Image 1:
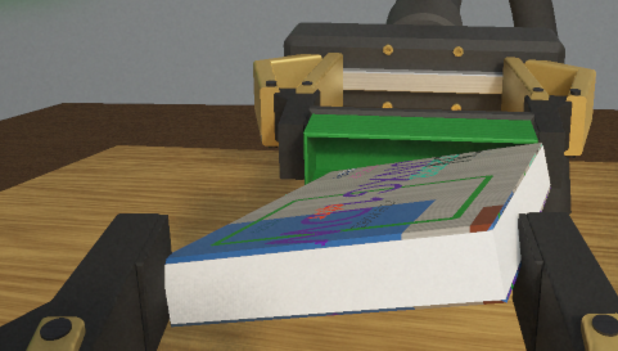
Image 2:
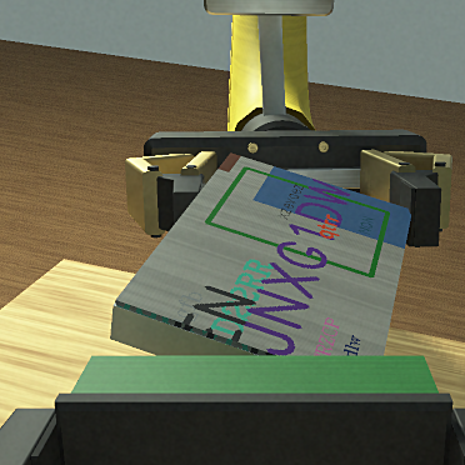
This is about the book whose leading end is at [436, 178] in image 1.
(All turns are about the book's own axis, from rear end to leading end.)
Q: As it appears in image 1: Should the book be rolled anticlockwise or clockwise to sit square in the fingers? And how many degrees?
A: clockwise, 11 degrees
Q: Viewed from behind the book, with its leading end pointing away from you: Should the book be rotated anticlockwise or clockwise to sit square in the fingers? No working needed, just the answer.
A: clockwise
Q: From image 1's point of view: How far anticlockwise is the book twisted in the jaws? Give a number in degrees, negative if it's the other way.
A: +11
